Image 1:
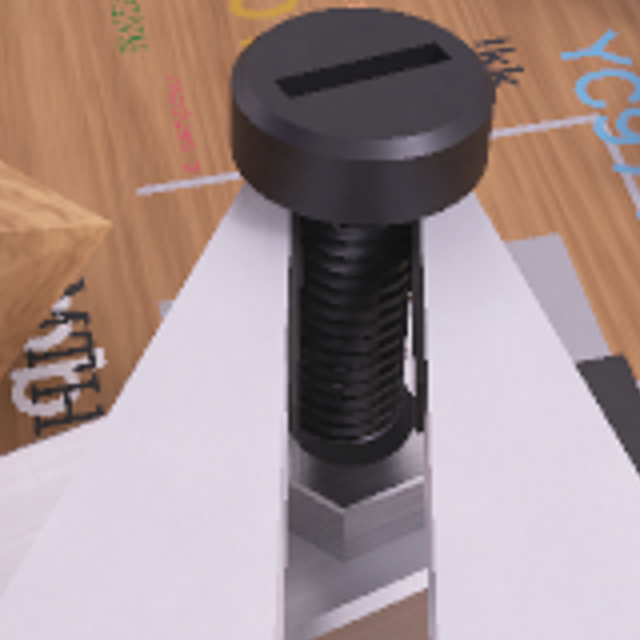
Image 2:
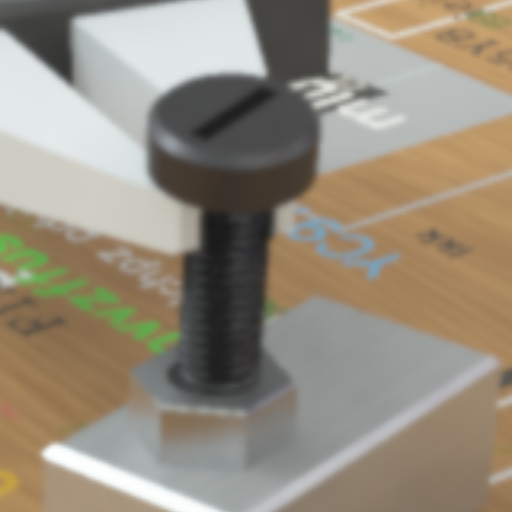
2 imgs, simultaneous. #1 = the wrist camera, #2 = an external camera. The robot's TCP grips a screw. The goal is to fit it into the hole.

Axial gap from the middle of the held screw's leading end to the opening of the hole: 1 mm
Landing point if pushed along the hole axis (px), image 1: x=343, y=412
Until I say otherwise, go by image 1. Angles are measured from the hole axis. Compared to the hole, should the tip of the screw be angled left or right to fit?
Right.
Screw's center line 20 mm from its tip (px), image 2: x=226, y=247
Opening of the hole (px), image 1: x=351, y=412
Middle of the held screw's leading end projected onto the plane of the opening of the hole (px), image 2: x=218, y=374
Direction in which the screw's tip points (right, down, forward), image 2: [0.00, 0.72, 0.69]
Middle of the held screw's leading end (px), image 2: x=219, y=367
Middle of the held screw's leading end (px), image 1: x=342, y=406
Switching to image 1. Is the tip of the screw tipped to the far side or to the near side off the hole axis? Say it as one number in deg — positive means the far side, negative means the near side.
-8.6
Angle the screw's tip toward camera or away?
away
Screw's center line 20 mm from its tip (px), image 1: x=352, y=255
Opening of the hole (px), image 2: x=213, y=375
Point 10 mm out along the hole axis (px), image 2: x=215, y=310
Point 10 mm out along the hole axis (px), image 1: x=351, y=351
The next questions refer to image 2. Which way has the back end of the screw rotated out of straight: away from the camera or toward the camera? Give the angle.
Toward the camera, 9.0°
